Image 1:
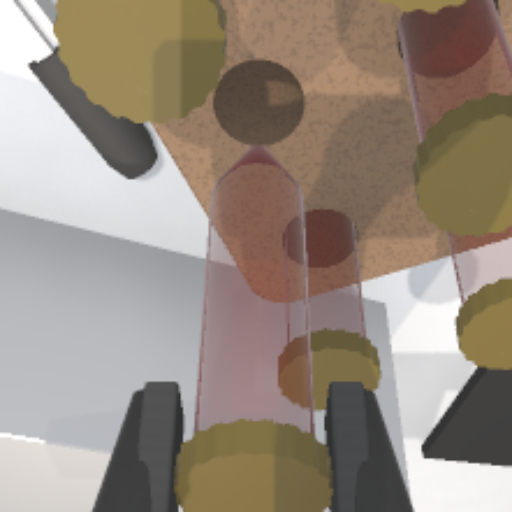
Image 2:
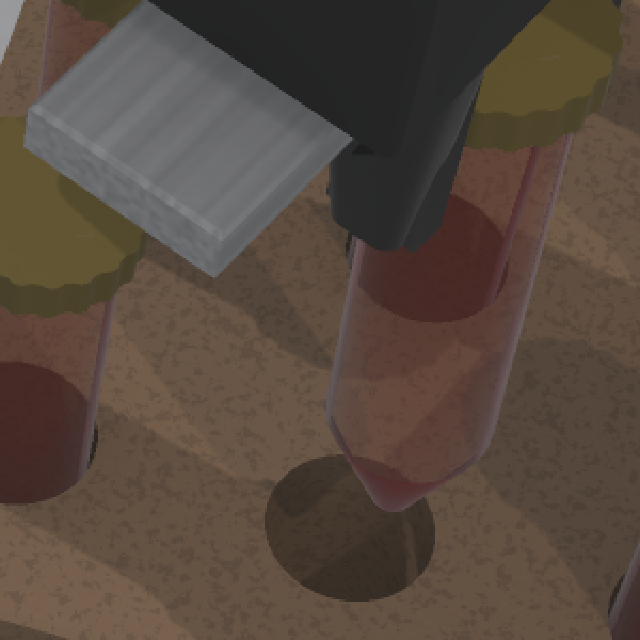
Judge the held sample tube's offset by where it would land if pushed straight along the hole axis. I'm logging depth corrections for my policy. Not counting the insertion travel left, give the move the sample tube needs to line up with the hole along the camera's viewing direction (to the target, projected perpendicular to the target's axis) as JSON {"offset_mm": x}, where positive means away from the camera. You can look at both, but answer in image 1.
{"offset_mm": -3.8}
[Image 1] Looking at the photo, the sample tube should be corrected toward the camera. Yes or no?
Yes
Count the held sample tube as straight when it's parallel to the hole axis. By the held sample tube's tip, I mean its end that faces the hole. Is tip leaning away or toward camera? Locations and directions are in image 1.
away
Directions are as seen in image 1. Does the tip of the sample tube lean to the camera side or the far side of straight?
It leans to the far side, by 2°.
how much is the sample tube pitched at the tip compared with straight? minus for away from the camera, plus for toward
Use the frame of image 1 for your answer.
-2°
